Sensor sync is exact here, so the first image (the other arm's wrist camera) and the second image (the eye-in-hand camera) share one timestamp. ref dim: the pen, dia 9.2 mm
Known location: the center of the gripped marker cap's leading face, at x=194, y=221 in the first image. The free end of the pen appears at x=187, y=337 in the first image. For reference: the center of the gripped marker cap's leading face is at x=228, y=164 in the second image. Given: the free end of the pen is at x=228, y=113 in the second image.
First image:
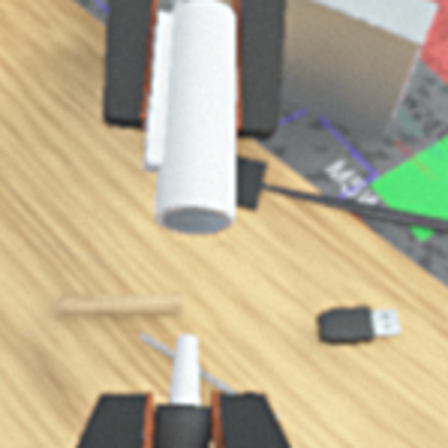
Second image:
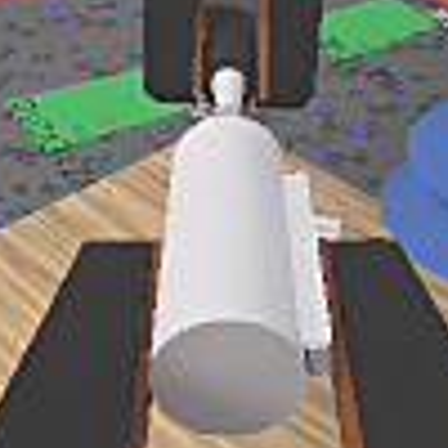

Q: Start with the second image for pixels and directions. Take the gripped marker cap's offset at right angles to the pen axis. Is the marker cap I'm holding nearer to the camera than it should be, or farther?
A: It's nearer than it should be.
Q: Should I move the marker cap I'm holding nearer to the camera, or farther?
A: I should move it farther.
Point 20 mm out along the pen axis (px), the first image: x=193, y=216
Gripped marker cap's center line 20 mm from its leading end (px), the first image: x=198, y=113
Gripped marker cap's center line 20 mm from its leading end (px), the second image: x=228, y=253
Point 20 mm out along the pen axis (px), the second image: x=228, y=181
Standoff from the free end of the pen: 18.4 mm
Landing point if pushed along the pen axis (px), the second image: x=228, y=102
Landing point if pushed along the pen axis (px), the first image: x=188, y=335
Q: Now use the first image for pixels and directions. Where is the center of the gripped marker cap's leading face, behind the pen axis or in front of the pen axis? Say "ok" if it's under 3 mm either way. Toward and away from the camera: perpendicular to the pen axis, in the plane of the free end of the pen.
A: ok
